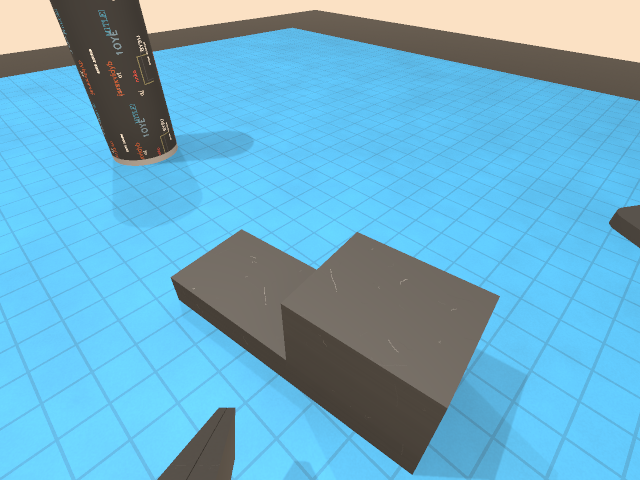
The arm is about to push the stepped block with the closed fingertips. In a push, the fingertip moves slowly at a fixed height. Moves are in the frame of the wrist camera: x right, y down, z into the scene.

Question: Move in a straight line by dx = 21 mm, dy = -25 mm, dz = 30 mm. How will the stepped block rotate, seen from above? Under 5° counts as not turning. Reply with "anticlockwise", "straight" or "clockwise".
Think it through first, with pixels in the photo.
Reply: The push goes from [228, 430] to [304, 321].
In the photo, it goes mostly up.
The center of mass is at [339, 326]. Projected to the push's height, it's at [340, 305].
The push's line passes left of the center of mass.
Pushing up, left of the center of mass, turns it clockwise.
Answer: clockwise
